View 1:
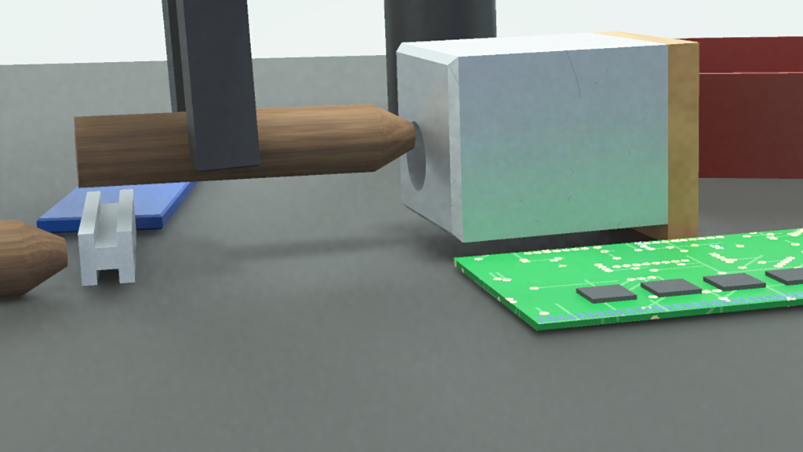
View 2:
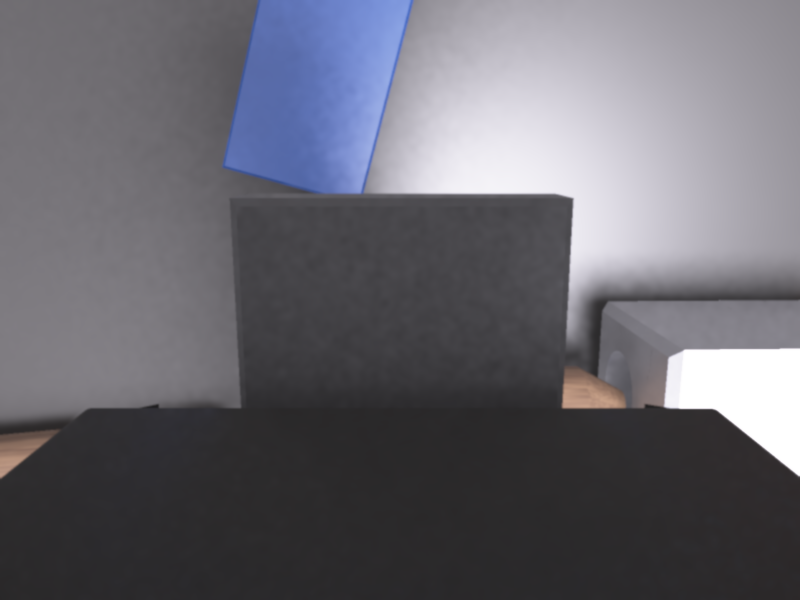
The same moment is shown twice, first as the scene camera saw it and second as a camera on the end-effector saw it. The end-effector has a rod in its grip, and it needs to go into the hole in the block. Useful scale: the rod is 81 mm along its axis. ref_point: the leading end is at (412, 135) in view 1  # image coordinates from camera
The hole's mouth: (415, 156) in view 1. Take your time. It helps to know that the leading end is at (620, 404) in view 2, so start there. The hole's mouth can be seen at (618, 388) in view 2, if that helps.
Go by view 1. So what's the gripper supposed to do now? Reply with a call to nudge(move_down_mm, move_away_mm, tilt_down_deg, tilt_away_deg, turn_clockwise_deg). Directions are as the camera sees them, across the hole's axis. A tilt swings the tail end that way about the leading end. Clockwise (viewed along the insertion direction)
nudge(5.1, 2.5, 1, -2, 0)
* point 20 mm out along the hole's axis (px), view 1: (337, 162)
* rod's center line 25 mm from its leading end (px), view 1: (312, 140)
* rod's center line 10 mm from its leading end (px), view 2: (575, 403)
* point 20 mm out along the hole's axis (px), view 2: (531, 389)
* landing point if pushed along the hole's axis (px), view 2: (625, 404)
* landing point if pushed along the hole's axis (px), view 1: (417, 135)

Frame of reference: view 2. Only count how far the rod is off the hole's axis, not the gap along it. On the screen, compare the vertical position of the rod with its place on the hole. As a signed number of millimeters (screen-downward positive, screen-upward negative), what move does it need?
-4 mm

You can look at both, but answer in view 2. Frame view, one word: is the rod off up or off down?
down
